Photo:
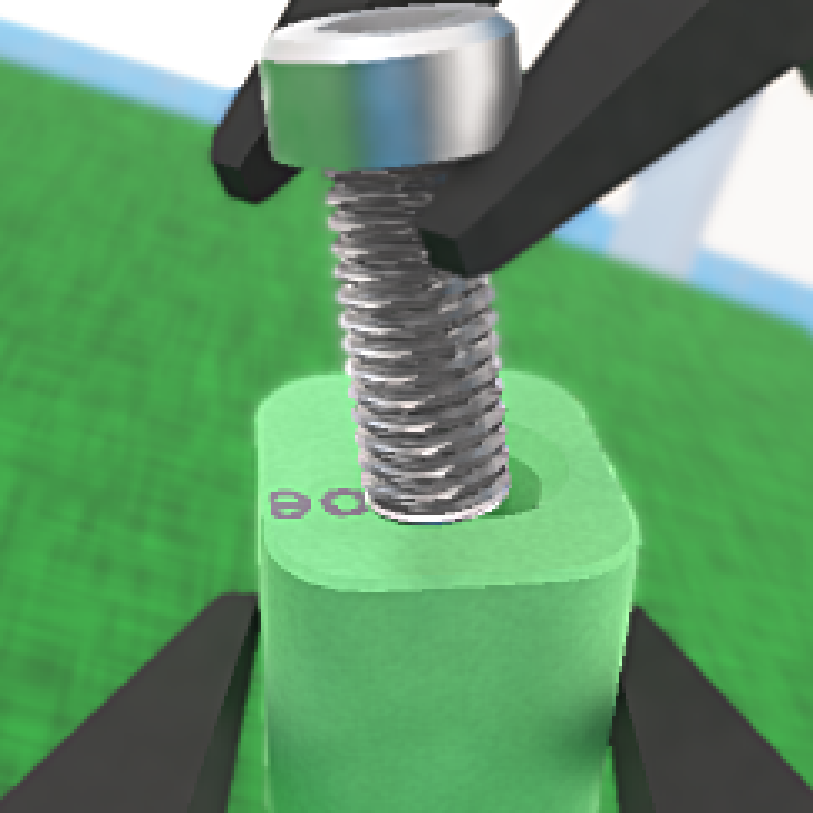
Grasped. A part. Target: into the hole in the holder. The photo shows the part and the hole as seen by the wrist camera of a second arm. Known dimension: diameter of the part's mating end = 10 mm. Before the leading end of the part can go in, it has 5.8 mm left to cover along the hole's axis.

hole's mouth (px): (472, 463)
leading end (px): (437, 494)
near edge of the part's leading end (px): (433, 528)
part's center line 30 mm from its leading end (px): (388, 37)
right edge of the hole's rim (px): (544, 468)
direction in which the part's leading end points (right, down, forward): [0.10, 0.93, 0.37]
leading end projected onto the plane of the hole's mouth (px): (433, 566)
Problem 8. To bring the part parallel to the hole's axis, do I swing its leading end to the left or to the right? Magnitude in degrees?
left, 8.3 degrees
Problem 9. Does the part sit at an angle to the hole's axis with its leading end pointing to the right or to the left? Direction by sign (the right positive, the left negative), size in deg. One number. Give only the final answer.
8.3
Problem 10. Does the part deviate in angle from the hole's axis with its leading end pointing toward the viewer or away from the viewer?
toward
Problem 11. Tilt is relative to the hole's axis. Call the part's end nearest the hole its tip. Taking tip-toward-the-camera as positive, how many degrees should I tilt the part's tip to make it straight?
-5.3 degrees
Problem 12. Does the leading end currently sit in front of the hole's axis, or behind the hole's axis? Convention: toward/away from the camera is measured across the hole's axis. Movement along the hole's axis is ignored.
in front
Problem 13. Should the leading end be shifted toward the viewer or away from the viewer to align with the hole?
away
